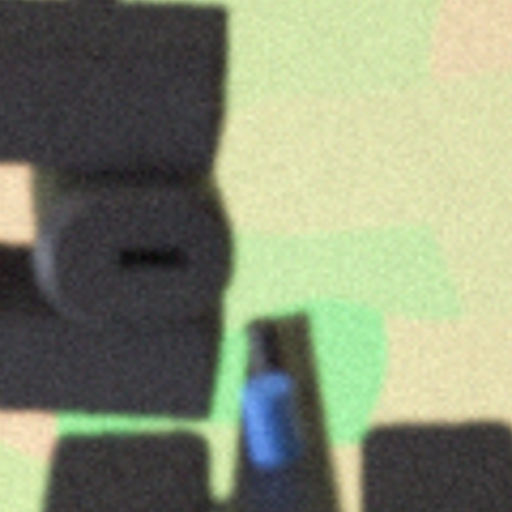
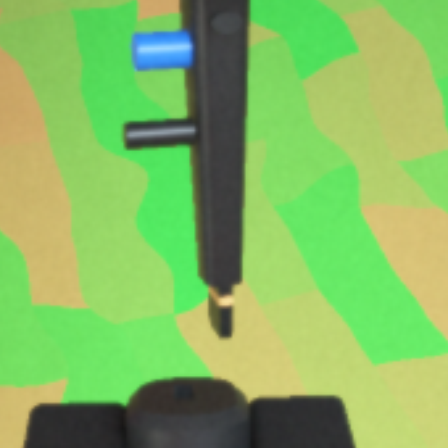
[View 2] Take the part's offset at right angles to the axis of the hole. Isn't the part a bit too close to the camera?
No
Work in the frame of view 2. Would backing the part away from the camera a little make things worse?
Yes
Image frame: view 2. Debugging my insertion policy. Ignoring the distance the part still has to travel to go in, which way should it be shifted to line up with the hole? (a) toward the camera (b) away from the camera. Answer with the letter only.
a
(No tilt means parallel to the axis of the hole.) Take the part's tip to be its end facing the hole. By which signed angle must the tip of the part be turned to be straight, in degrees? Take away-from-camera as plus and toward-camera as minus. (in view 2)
-7°
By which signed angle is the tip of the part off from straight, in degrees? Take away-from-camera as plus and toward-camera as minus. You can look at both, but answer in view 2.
+7°
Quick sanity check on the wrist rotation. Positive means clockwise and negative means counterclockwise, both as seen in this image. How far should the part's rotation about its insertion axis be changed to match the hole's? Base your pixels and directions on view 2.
12°
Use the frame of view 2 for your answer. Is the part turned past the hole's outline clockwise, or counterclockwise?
counterclockwise
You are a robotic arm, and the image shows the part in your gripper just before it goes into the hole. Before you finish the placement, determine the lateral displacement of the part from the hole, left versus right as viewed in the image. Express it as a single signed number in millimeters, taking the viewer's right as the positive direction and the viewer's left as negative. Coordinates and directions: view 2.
+4 mm
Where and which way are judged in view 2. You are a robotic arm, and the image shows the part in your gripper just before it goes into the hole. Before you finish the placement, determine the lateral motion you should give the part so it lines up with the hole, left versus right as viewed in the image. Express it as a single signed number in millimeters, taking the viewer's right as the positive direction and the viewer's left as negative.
-4 mm
